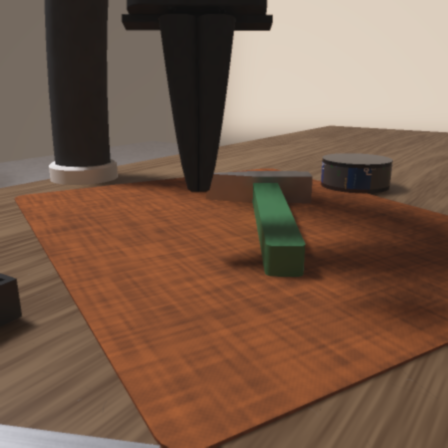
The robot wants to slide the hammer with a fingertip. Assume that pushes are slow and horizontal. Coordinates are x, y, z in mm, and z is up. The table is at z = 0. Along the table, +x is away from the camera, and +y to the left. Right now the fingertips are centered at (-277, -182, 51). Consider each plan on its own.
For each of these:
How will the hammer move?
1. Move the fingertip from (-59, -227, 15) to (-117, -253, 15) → It slides along with almost no turn.
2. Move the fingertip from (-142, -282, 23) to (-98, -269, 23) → It slides, and turns counterclockwise by about 25° (seen from above).
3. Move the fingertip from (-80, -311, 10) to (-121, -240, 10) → It slides along with almost no turn.
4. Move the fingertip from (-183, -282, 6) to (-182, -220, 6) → It slides, and turns clockwise by about 35° (seen from above).
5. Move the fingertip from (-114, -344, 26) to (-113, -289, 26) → It slides along with almost no turn.
